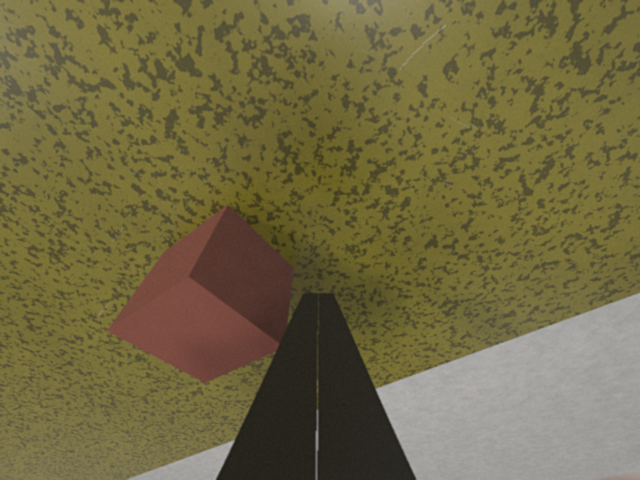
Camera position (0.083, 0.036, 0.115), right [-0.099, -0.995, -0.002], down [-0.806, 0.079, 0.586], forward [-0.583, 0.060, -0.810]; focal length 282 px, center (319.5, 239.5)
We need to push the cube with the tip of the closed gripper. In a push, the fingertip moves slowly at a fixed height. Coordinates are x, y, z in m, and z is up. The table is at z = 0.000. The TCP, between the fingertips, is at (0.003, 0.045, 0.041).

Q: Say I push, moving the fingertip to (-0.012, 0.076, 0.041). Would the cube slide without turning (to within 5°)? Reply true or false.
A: false
